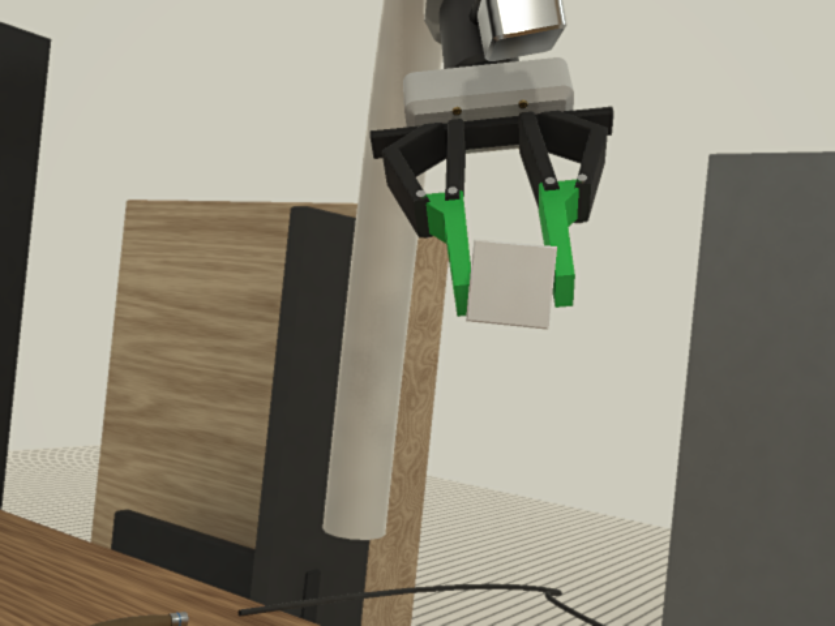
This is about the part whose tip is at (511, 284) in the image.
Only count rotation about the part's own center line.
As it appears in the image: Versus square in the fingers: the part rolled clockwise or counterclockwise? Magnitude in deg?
clockwise, 11.0 degrees
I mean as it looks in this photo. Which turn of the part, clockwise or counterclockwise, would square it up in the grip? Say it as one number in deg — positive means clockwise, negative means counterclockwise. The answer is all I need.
-11.0
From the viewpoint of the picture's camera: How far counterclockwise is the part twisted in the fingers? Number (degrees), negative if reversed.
-11.0
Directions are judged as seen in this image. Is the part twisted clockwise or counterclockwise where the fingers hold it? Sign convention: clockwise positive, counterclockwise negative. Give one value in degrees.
+11.0
